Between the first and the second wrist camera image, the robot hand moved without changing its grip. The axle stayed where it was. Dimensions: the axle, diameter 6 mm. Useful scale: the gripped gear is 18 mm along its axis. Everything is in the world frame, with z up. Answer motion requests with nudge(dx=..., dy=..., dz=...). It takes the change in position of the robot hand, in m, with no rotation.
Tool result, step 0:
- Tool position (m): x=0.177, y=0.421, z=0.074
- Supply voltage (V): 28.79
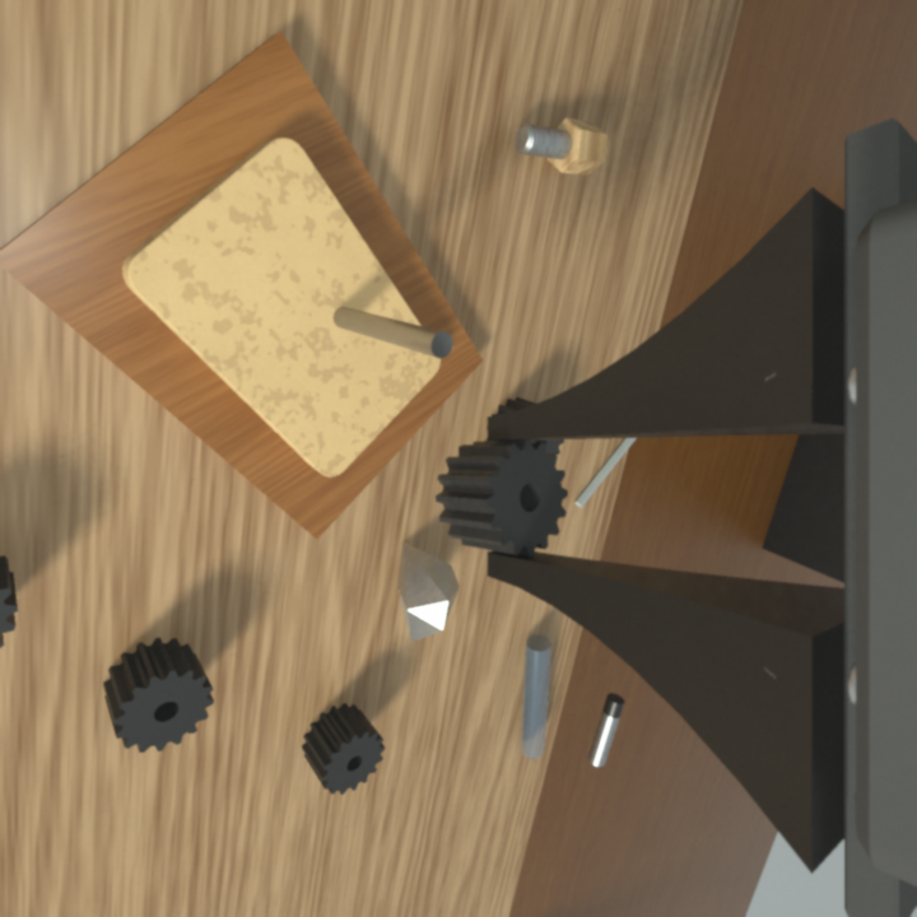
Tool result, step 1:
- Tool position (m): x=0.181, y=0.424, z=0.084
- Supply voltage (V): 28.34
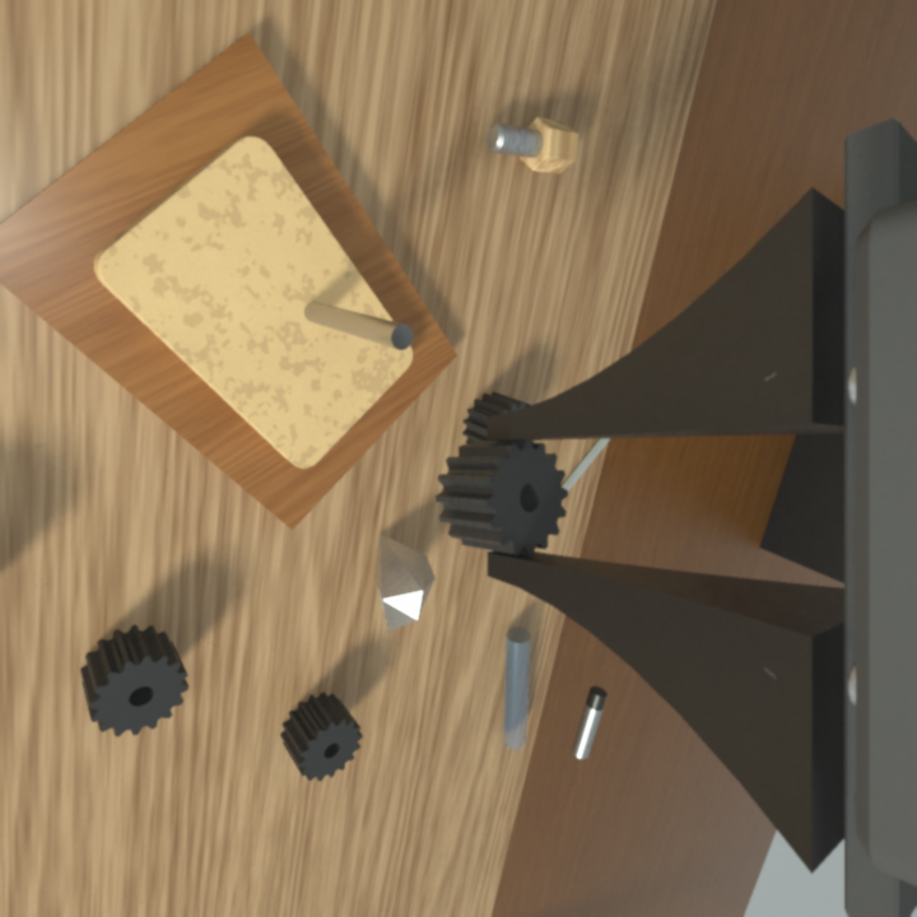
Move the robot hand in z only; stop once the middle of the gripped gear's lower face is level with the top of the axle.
nudge(dx=0.000, dy=0.000, dz=-0.015)
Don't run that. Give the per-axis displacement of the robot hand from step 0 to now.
x=0.004, y=0.003, z=0.010
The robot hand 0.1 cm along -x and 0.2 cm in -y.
nudge(dx=-0.001, dy=-0.002, dz=0.000)
